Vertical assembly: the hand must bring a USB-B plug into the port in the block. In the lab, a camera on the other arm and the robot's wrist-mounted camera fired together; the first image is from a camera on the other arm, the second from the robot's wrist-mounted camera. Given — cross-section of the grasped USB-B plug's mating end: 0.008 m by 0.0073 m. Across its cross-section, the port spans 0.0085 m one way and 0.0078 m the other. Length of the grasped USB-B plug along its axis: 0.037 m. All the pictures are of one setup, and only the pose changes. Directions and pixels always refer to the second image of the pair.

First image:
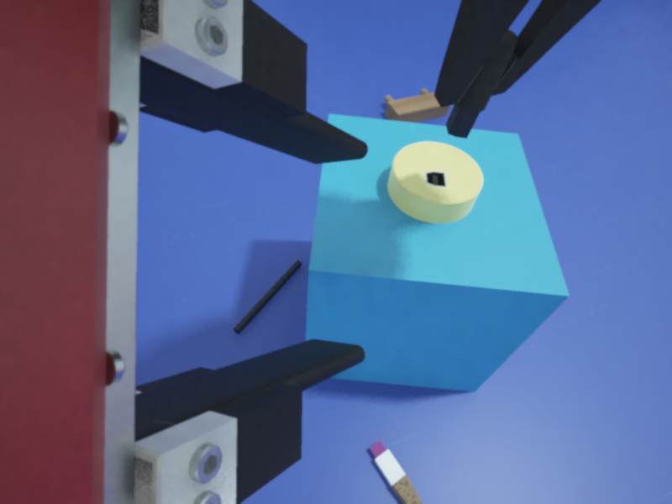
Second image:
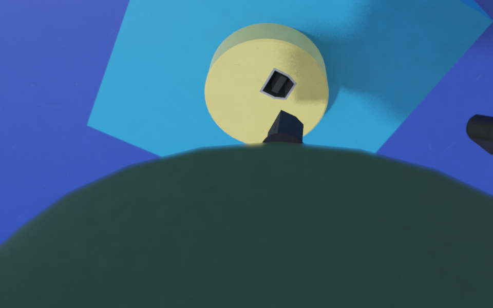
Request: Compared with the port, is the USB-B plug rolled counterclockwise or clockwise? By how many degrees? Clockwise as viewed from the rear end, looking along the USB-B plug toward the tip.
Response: counterclockwise, 3.2°
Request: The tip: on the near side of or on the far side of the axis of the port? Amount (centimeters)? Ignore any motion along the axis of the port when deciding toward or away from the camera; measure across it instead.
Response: near side, 0.4 cm
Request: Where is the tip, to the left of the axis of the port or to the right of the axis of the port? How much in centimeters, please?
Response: right, 0.2 cm

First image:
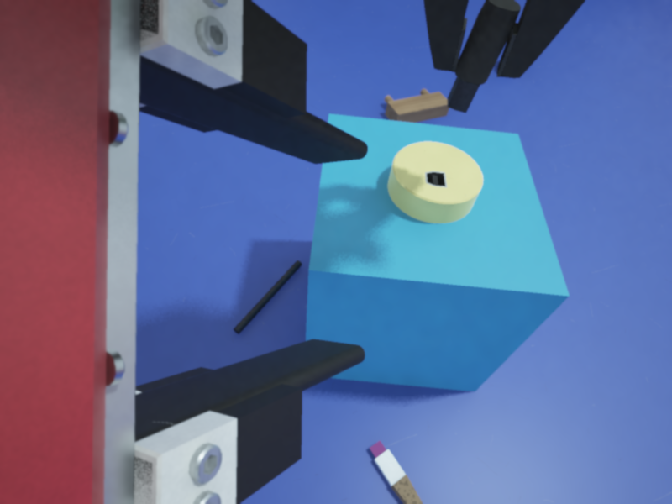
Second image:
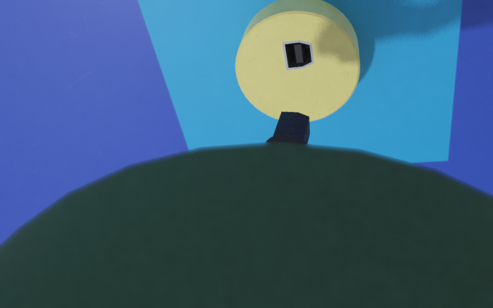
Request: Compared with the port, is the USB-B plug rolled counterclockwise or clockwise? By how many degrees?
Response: clockwise, 4.7°
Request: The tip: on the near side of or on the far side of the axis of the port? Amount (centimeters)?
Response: far side, 0.3 cm
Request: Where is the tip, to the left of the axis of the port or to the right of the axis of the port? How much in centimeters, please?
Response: right, 0.2 cm

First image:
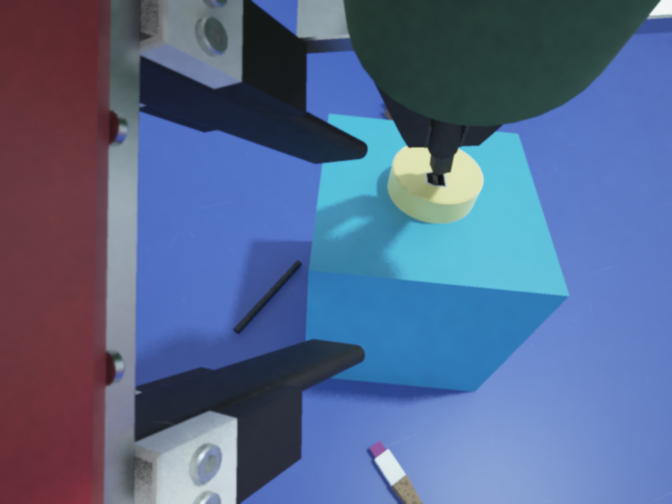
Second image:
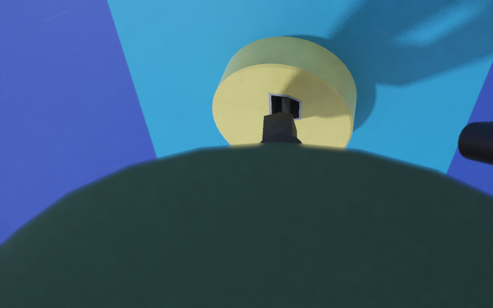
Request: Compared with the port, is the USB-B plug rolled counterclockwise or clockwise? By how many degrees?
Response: counterclockwise, 15.6°
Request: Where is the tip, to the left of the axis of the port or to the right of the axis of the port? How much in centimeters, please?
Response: 0.0 cm
